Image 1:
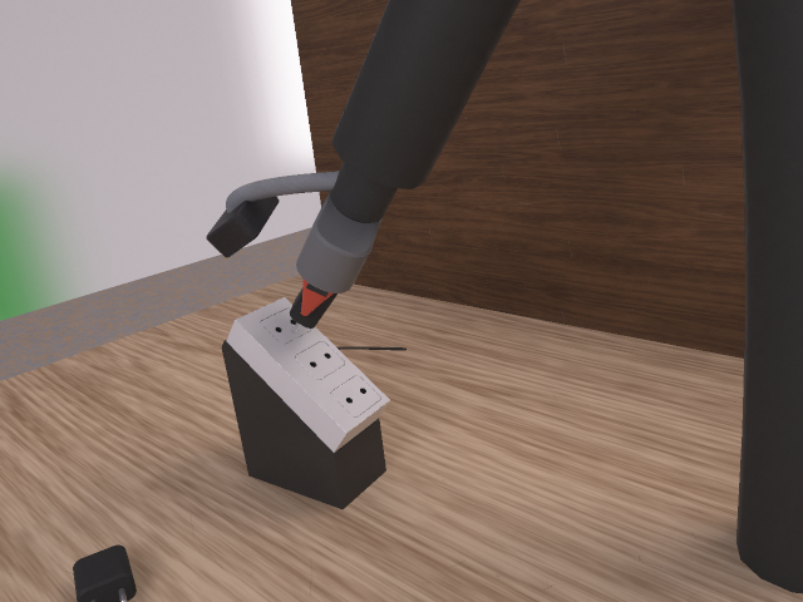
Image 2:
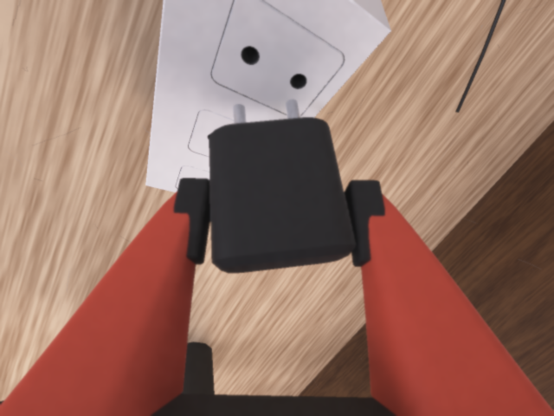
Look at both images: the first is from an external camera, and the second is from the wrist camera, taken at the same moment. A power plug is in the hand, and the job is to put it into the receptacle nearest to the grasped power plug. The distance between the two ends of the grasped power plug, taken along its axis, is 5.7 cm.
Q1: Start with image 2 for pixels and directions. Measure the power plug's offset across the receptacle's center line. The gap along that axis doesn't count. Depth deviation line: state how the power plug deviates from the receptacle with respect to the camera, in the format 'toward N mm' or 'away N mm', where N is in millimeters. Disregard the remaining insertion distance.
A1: away 7.9 mm

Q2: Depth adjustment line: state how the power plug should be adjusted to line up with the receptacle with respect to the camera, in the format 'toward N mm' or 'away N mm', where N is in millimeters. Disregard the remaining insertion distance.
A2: toward 7.9 mm

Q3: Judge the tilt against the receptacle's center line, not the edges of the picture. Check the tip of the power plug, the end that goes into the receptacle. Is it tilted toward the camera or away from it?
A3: Toward the camera

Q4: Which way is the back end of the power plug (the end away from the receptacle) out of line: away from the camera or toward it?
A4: Away from the camera

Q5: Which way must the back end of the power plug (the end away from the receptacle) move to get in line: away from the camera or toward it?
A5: Toward it

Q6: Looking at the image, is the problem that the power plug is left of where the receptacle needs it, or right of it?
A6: It's left of it.

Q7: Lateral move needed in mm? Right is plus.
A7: 3.2 mm

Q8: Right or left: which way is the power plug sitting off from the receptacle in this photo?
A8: left

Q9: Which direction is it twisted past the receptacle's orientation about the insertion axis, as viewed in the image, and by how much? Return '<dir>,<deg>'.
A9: counterclockwise,29

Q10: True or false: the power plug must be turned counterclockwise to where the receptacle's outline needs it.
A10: False

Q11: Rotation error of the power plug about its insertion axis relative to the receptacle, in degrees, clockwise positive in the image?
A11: -29

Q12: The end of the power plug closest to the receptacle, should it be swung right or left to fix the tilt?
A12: It should be swung right.

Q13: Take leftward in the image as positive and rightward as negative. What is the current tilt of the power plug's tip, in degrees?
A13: 8°
